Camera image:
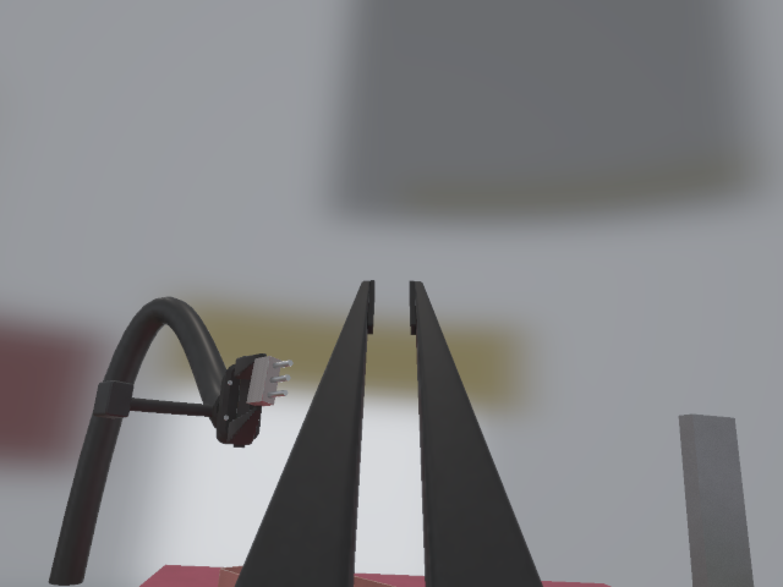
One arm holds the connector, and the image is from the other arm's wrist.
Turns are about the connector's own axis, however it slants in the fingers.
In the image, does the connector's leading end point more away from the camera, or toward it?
toward

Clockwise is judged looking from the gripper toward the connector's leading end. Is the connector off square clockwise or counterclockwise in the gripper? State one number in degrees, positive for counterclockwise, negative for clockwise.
6.6

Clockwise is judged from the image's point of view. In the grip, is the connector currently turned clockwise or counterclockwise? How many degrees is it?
6.6 deg clockwise
